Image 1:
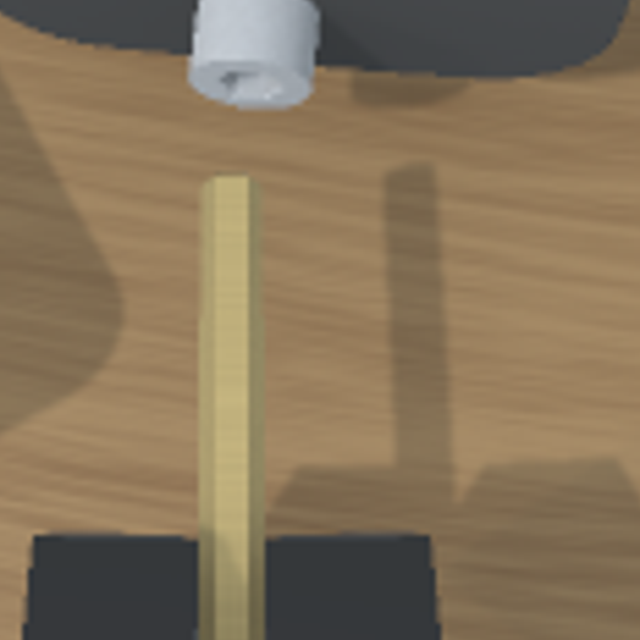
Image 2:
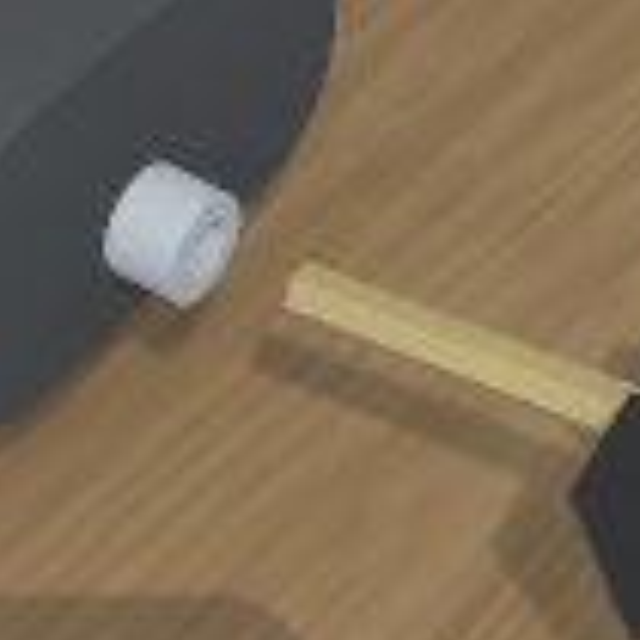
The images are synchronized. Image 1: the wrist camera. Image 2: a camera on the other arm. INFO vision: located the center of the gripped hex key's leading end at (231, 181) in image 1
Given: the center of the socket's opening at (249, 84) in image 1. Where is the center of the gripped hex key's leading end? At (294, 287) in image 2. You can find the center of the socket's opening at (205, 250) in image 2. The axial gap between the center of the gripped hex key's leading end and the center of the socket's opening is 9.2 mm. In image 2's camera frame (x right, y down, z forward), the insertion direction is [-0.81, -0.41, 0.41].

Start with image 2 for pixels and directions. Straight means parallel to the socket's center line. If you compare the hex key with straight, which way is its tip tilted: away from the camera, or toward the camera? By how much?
Toward the camera, 4 degrees
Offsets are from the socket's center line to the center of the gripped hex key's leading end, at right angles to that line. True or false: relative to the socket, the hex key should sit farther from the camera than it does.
True
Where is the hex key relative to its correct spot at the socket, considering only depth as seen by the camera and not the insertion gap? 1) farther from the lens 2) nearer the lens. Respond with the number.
2
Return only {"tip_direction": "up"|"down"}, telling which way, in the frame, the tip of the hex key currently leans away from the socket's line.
{"tip_direction": "down"}
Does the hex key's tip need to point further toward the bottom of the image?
No
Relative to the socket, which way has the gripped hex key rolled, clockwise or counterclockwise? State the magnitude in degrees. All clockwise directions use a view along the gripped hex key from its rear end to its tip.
Hard to tell from this view: somewhere between 16 deg clockwise and 13 deg counterclockwise. A closer look or another angle would help.
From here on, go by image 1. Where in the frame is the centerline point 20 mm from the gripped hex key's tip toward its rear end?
(231, 425)
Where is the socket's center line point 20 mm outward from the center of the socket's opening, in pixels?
(221, 316)
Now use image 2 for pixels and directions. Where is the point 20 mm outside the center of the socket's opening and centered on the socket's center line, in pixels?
(407, 353)
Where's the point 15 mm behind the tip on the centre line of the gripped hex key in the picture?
(460, 351)
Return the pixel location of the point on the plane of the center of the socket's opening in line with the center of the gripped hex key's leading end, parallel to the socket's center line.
(203, 240)
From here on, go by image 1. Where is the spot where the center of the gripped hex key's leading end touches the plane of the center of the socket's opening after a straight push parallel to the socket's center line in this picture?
(244, 77)
